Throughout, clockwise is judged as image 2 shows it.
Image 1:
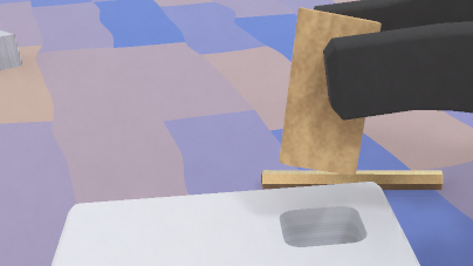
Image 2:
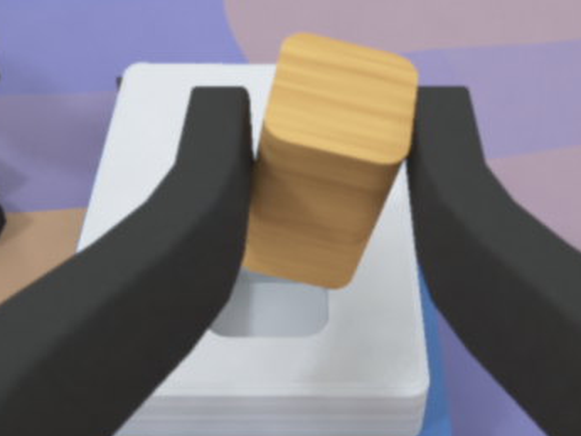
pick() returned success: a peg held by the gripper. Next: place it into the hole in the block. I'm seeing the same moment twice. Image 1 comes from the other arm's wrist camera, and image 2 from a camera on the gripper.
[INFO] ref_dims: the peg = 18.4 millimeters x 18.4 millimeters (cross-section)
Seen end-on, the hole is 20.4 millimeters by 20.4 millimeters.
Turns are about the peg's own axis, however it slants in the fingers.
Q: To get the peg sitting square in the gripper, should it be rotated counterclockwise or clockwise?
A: Counterclockwise
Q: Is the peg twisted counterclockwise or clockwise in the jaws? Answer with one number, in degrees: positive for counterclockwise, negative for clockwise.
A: -9
